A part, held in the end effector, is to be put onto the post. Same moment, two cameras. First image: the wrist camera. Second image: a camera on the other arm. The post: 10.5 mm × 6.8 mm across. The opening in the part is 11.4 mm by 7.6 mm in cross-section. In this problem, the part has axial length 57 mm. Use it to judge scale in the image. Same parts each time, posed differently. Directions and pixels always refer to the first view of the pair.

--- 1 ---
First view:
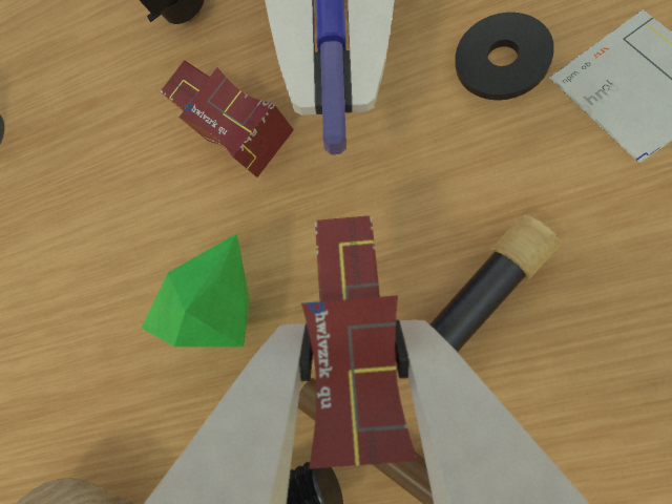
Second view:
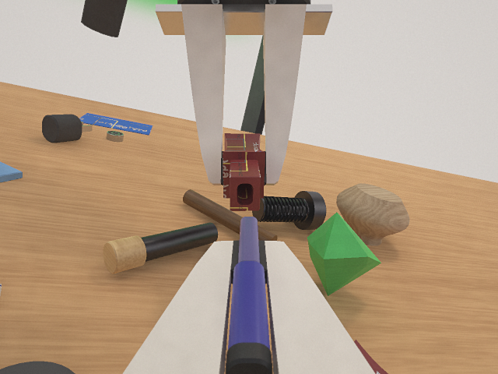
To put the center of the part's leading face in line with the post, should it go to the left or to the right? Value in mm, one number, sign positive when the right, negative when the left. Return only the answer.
-2

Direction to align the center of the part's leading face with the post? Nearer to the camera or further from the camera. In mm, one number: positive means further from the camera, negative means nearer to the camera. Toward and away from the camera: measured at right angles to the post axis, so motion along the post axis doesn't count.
+4

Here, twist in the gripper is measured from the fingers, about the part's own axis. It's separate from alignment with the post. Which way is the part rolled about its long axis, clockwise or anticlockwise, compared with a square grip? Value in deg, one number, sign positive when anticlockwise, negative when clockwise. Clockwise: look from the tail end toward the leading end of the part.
+1

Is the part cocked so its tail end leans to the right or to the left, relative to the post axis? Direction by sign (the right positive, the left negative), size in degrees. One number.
+2

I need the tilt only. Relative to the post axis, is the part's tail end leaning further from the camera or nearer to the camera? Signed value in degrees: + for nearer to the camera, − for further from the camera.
+6

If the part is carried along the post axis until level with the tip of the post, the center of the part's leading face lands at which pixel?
(341,143)

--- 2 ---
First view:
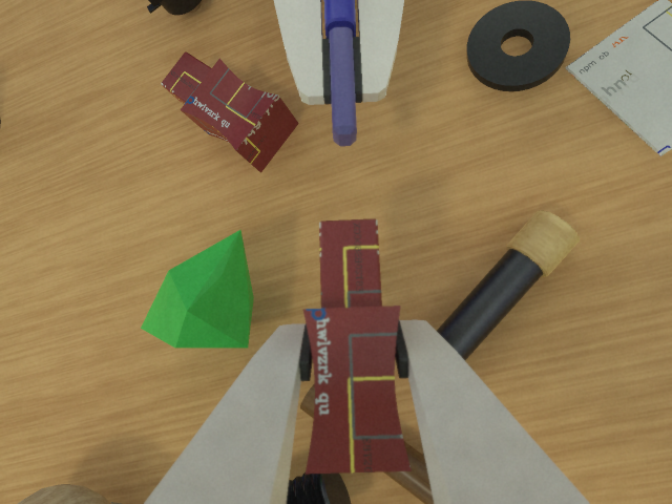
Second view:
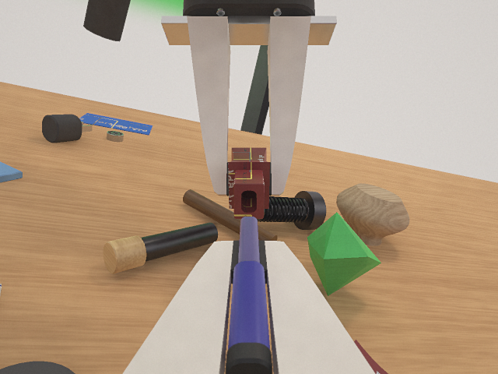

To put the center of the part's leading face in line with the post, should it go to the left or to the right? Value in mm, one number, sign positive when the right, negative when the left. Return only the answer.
0

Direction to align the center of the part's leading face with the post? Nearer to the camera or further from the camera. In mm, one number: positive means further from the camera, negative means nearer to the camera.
0

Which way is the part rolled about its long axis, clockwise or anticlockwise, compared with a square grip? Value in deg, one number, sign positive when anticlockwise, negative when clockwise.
0

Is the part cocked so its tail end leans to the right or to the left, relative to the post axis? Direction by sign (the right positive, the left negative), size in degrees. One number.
0

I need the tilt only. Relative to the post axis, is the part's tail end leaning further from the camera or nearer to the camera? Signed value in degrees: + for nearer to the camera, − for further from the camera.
0

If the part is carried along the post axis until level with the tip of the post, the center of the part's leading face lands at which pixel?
(344,140)

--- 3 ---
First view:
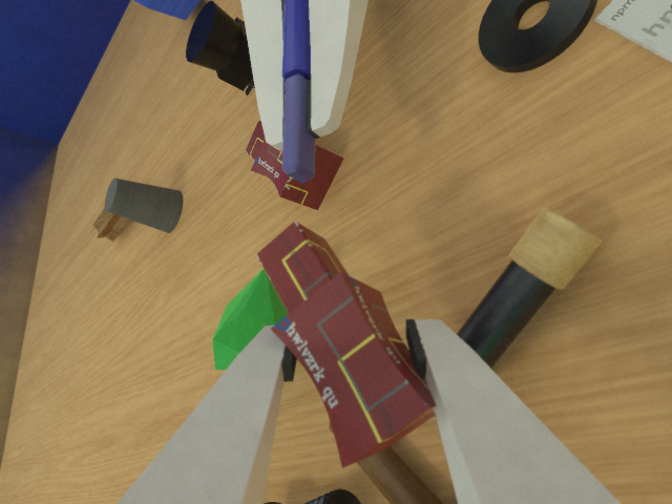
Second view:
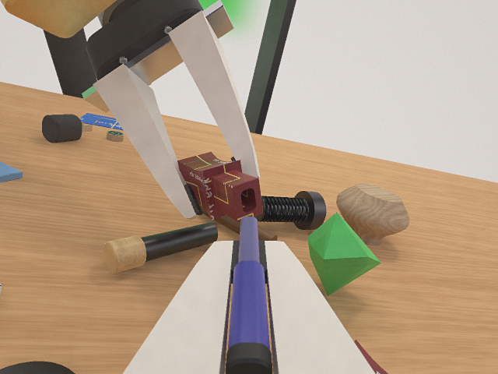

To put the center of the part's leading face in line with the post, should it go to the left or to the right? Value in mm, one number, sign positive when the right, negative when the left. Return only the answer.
+1

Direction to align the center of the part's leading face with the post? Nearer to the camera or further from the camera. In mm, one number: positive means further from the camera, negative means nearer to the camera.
+2

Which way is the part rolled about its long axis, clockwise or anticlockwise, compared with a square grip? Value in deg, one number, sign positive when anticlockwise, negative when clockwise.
+26

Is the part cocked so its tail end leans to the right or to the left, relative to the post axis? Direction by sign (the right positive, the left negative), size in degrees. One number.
+28

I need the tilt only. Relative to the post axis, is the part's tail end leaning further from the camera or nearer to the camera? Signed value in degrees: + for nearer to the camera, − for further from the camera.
+18

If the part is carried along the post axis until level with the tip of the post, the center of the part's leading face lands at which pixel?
(294,174)
